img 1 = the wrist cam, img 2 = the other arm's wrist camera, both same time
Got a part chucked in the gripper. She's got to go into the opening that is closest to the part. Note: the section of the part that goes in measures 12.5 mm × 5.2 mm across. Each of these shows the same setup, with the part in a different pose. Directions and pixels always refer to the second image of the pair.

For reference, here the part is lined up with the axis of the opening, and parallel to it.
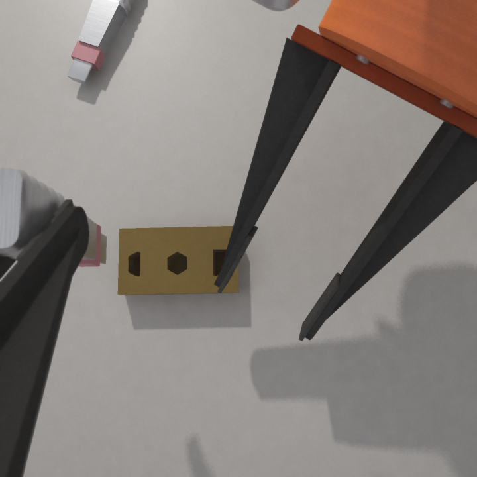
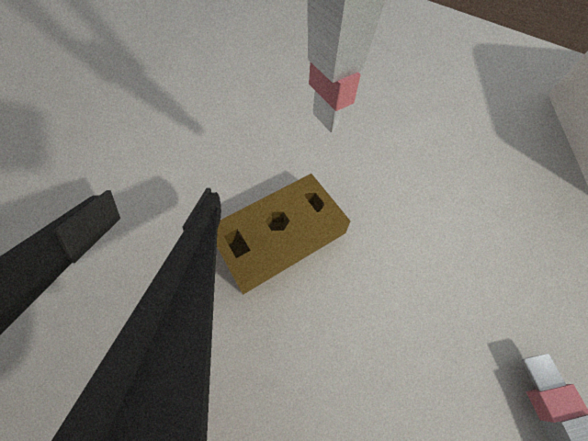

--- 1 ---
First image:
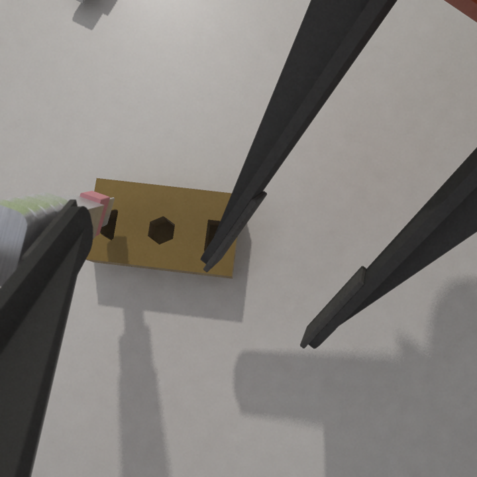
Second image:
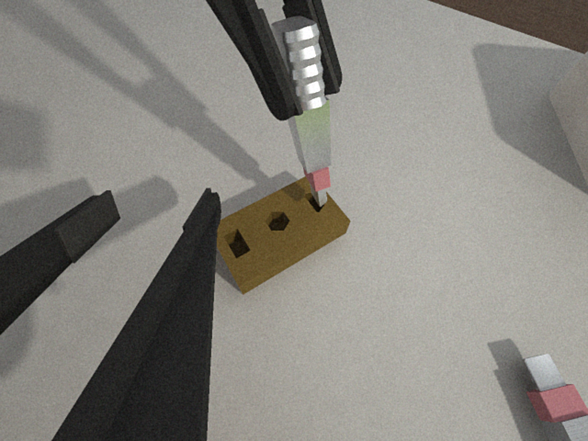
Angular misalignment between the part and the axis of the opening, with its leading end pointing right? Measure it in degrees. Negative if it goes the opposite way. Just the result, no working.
13.8
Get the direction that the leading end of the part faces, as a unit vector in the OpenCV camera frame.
[0.19, 0.71, 0.68]

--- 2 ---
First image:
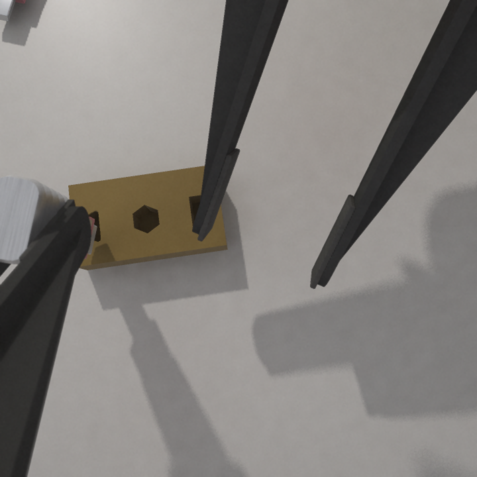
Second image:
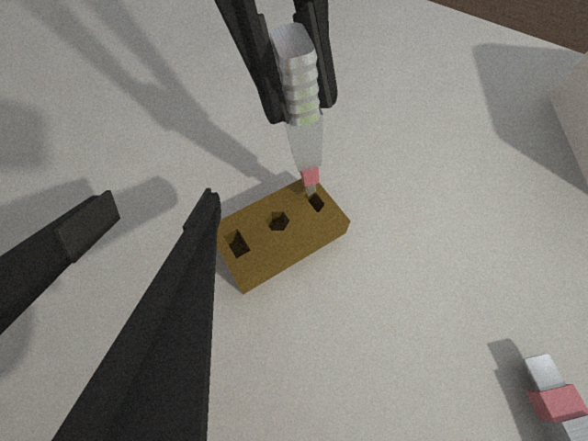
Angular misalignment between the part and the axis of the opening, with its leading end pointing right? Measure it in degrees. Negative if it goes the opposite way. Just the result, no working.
8.0
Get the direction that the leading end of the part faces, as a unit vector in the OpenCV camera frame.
[0.13, 0.52, 0.84]
